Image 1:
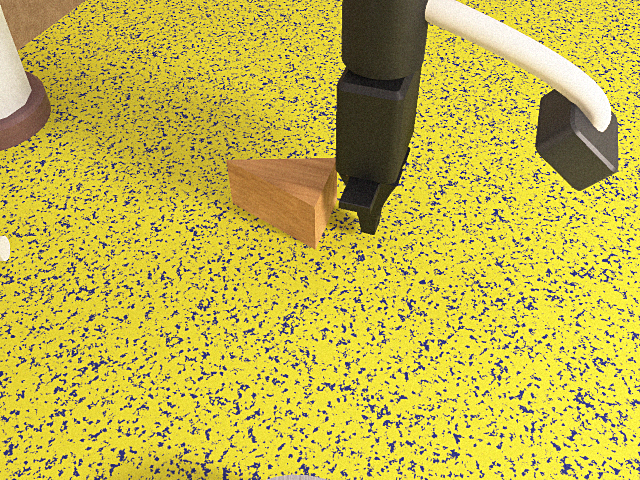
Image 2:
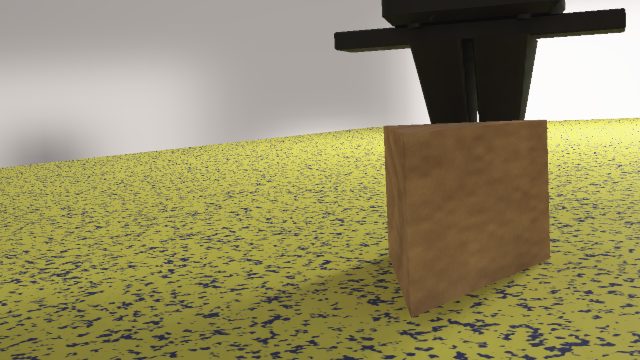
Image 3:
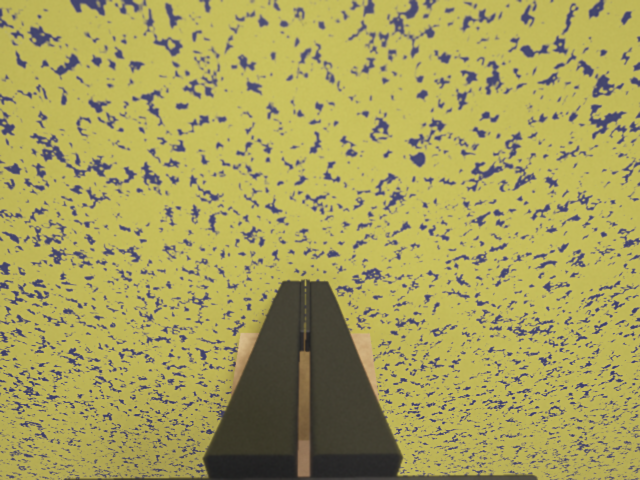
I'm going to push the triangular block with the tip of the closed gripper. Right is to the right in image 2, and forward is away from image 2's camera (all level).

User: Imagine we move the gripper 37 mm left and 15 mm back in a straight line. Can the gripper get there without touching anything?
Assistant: No.
